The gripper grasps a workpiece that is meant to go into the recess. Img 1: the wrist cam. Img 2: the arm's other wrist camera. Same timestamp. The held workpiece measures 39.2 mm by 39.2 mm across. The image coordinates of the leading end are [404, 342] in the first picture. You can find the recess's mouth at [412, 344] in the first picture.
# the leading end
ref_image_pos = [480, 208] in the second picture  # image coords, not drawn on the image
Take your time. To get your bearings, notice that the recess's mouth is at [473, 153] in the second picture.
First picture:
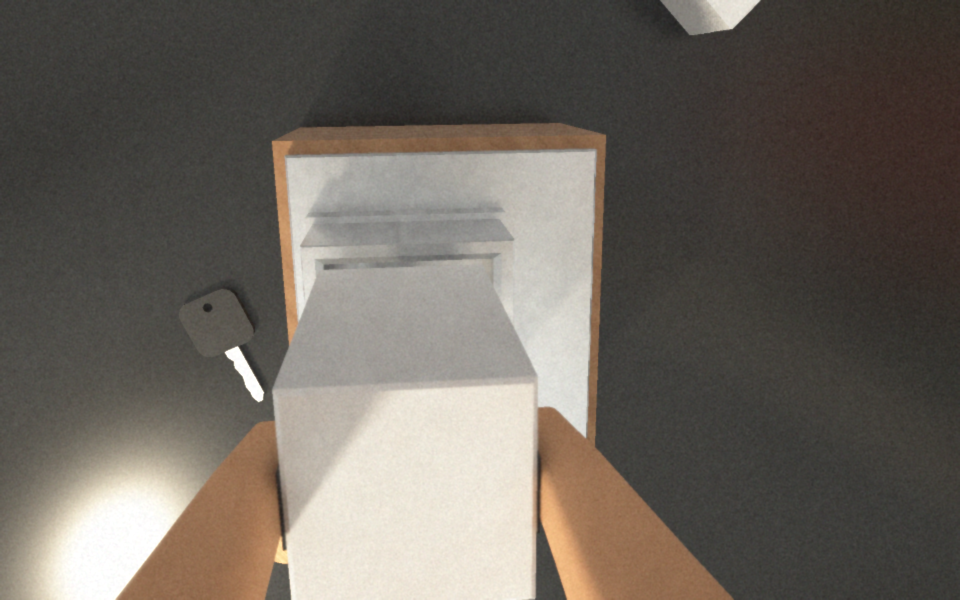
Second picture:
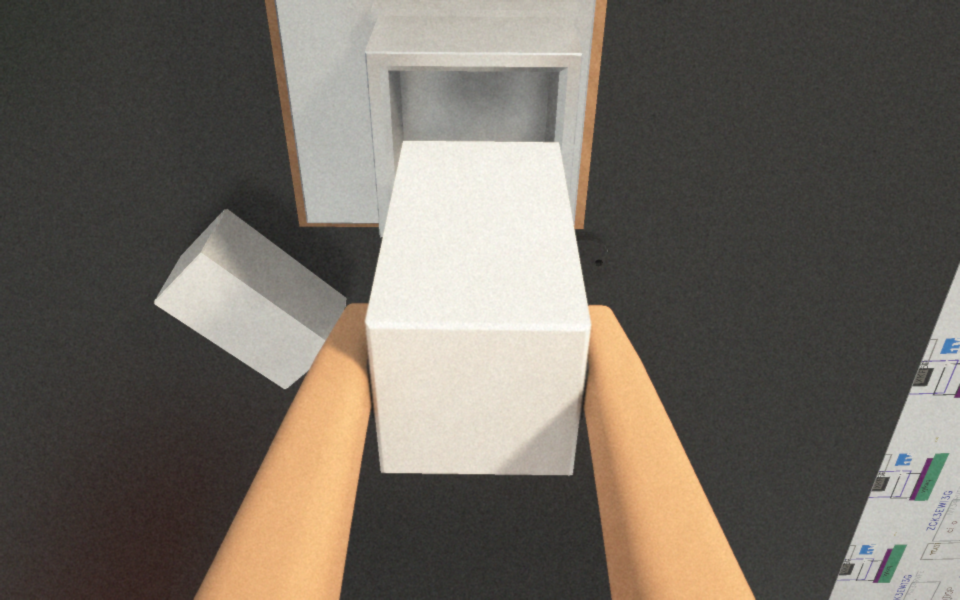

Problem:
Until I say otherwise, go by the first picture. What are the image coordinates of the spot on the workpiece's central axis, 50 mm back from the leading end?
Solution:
[408, 430]

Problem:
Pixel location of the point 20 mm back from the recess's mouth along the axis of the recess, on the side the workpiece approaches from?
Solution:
[414, 370]

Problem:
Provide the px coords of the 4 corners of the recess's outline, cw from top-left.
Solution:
[322, 266], [494, 260], [494, 415], [333, 424]

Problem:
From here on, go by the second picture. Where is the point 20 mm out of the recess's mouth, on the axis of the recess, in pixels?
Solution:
[472, 186]

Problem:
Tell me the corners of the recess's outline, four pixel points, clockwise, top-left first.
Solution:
[387, 73], [560, 74], [549, 223], [397, 222]

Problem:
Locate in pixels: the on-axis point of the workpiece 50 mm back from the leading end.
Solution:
[478, 323]

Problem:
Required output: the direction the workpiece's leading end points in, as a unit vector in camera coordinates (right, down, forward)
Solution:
[0.01, -0.60, 0.80]

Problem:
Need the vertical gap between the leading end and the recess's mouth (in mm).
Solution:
19 mm

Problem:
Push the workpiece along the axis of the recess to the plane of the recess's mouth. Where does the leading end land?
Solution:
[480, 175]

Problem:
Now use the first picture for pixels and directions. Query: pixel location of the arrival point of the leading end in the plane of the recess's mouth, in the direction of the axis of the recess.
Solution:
[403, 320]

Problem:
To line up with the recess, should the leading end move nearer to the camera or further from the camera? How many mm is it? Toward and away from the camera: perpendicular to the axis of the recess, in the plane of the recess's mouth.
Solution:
Further, 7 mm

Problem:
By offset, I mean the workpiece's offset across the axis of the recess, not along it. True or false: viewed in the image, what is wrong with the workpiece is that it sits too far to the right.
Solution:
False

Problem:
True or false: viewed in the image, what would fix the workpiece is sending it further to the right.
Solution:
True

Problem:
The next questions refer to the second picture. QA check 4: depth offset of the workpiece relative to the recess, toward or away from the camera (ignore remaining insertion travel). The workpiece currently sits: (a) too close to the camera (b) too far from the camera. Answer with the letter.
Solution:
b

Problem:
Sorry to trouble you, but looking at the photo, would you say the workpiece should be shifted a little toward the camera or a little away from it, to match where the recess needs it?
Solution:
toward

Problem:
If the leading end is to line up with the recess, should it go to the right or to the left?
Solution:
Left

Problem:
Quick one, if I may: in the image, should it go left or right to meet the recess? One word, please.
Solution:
left
